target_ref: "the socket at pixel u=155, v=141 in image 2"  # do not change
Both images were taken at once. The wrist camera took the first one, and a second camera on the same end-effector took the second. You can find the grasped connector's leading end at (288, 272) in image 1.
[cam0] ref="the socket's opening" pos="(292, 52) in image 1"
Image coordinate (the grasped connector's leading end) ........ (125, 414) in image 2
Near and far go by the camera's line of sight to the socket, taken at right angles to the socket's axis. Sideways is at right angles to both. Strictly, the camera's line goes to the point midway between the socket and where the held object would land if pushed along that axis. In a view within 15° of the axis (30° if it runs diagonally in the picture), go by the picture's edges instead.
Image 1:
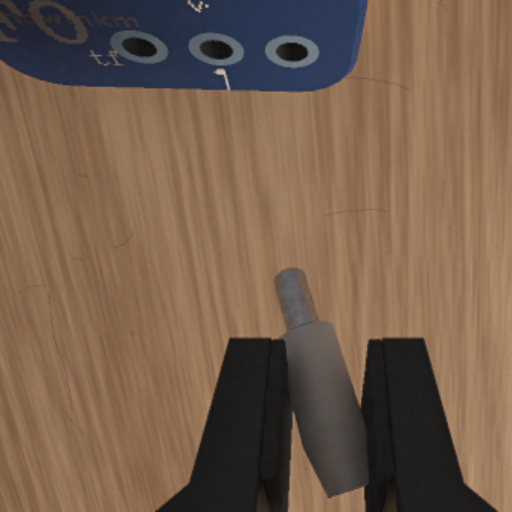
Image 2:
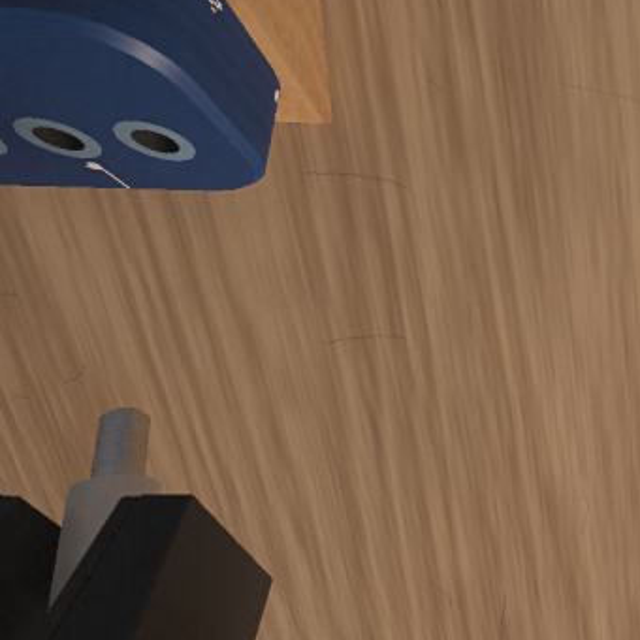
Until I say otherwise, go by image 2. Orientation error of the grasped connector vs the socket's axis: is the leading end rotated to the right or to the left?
Left

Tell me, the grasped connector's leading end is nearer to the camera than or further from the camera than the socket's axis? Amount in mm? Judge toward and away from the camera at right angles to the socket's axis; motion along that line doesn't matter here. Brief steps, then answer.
Image 2: leading end at (125, 414), socket at (155, 141)
Image 1: leading end at (288, 272), socket at (292, 52)
Let g be the gap along the axis, d the offset away from image 2's camera, and s the offset to the right in image 2
s ≈ 3.9 mm
In image 2 it looks 36.7 mm out along the axis: 0.89 g + 0.46 d - 0.01 s = 36.7
In image 1 it looks 0.2 mm across the axis (right is positive): -0.58 d + 0.81 s = 0.2
Solving: g = 38.6 mm, d = 5.1 mm
Final answer: 5.1 mm further

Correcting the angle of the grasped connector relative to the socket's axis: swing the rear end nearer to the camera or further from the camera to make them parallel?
Further
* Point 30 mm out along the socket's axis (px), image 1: (288, 212)
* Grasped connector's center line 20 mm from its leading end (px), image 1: (321, 391)
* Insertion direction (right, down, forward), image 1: [0.00, -0.96, 0.29]
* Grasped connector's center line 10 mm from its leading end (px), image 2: (117, 482)
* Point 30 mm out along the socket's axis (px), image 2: (105, 340)
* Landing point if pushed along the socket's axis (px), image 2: (183, 166)
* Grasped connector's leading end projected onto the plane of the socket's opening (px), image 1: (292, 72)
